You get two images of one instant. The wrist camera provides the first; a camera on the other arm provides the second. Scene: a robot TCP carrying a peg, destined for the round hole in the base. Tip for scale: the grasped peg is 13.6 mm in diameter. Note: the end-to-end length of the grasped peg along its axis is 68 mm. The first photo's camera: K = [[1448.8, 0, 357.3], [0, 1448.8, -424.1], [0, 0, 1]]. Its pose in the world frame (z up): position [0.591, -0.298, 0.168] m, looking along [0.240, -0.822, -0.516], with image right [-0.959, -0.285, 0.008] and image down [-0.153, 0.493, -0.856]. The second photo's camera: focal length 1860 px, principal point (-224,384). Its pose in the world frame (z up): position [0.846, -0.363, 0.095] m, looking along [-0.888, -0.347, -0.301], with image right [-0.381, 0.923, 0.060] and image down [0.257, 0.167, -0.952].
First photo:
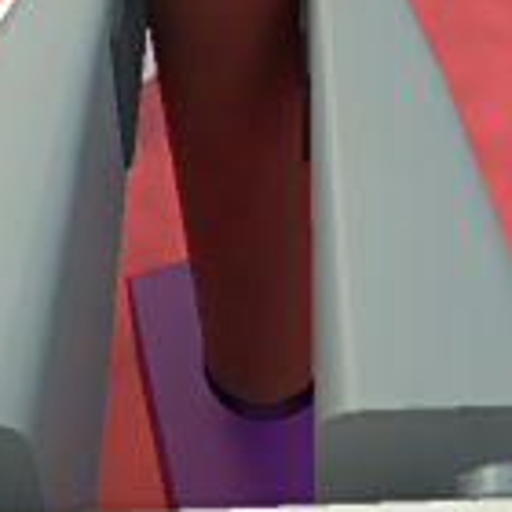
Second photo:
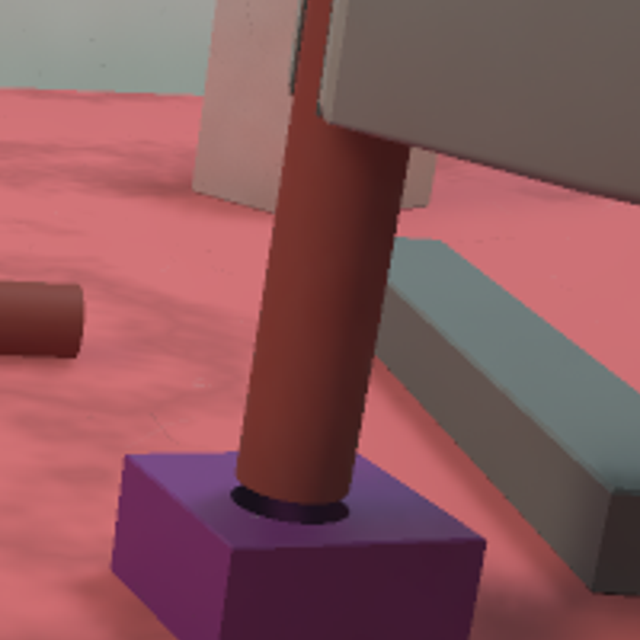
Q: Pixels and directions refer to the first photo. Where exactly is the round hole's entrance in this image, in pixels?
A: (268,354)
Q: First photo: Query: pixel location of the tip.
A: (268,338)
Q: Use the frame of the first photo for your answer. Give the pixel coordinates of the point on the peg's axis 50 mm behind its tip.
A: (224,6)
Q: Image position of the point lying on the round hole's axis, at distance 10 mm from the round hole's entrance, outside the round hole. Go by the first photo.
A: (266,298)
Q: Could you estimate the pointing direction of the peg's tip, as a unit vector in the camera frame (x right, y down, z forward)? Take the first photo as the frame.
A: [0.04, 0.86, 0.52]
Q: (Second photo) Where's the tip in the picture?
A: (292,480)
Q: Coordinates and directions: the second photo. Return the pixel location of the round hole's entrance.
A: (289,502)
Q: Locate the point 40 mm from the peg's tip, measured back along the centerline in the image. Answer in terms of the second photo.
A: (345,158)
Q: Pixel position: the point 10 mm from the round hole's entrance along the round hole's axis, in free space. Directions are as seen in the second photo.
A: (301,425)
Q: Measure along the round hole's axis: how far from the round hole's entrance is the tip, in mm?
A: 2.8 mm
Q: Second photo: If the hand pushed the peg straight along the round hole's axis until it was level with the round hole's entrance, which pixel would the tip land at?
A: (288,502)
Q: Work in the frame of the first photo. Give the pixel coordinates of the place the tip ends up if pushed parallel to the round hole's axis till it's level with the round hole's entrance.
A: (268,353)
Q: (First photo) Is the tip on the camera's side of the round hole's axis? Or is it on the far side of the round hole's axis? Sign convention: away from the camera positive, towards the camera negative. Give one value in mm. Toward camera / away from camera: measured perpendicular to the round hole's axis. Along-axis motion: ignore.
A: 0.1
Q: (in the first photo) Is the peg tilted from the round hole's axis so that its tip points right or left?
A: Right
